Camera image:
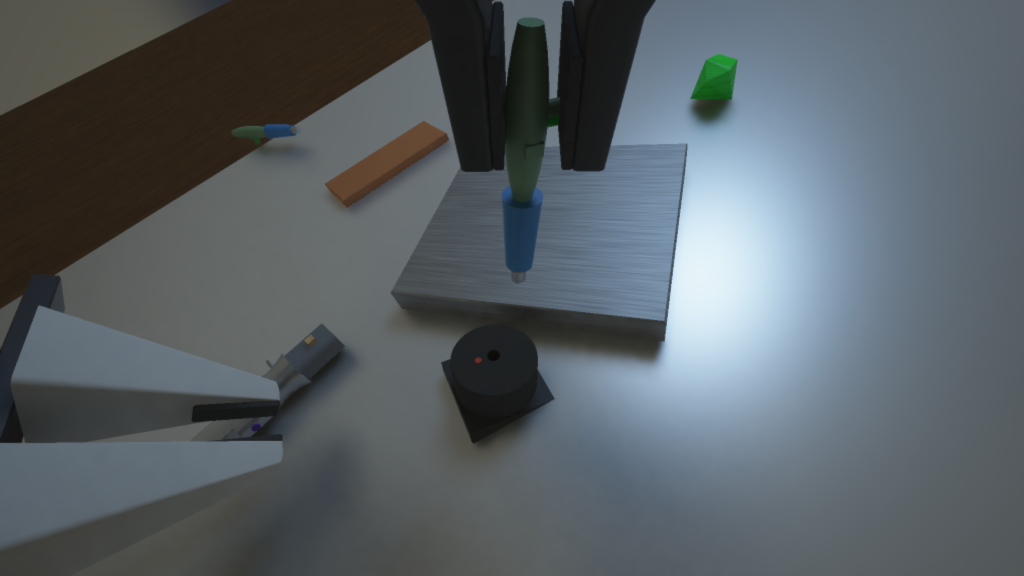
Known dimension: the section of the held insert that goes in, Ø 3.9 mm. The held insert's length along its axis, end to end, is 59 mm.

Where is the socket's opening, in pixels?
x=493, y=355
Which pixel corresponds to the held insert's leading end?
x=518, y=278
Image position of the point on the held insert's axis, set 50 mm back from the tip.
x=527, y=82
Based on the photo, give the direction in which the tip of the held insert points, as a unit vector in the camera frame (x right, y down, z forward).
[-0.03, 0.66, 0.75]
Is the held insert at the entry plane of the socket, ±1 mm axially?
No
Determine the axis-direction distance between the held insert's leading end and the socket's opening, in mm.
34 mm
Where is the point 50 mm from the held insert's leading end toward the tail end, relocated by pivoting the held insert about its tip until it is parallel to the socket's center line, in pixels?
x=515, y=76
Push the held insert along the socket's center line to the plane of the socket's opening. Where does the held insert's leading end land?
x=519, y=354
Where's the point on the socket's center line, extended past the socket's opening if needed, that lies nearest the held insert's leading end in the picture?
x=486, y=278
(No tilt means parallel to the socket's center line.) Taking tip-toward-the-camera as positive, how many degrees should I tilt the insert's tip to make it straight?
3 degrees
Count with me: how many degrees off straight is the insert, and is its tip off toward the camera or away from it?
3 degrees, away from the camera.
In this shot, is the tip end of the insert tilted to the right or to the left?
It's tilted to the left.
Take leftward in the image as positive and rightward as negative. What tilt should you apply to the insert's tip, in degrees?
-2°
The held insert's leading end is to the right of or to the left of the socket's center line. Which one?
Right
